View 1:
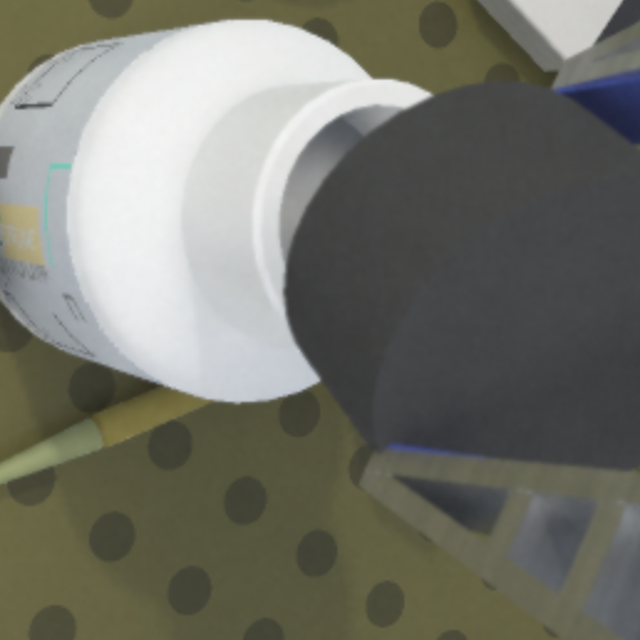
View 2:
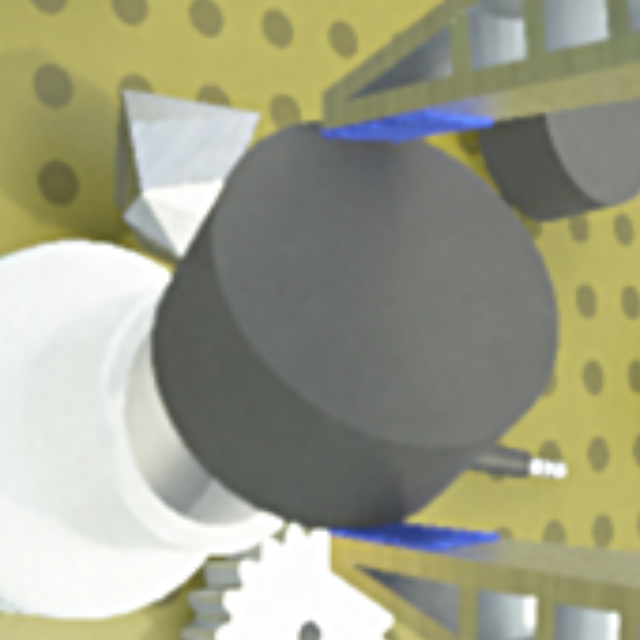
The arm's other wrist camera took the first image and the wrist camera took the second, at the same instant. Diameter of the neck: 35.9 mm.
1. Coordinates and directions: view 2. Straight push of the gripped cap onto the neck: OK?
No. Swing the gripped cap's back end 25° toward the bottom of the picture and 11° to the far side, pivoting on its leading end. Shift the gripped cap 3 mm toward the bottom of the picture and 1 mm to the near side. Then guide it straight on.
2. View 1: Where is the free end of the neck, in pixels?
[381, 222]
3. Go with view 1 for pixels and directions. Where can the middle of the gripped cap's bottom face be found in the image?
[453, 248]
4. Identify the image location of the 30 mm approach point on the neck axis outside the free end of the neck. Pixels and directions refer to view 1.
[547, 236]
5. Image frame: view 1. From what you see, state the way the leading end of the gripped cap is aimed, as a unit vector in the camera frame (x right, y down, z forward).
[-0.27, -0.48, 0.83]
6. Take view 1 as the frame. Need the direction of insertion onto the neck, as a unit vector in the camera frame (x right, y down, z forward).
[-0.37, -0.04, 0.93]
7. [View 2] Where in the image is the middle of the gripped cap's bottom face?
[315, 373]
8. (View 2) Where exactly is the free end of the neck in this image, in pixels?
[219, 412]
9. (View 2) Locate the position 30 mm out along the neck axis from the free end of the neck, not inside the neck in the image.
[377, 391]
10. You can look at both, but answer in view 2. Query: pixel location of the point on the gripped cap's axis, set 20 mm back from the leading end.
[385, 282]
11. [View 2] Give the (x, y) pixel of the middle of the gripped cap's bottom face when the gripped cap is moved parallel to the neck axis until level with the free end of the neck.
[225, 387]
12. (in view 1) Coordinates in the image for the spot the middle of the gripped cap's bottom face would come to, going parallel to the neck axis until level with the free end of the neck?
[361, 238]
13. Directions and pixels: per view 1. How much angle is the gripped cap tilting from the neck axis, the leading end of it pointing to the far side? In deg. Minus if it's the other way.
2
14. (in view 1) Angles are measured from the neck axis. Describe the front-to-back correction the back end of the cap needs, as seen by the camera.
Leaning away from the camera
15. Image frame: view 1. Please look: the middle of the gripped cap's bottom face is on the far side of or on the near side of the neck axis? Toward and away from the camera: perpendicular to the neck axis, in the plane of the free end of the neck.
Near side
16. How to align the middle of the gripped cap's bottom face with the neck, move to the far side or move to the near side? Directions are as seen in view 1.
Far side
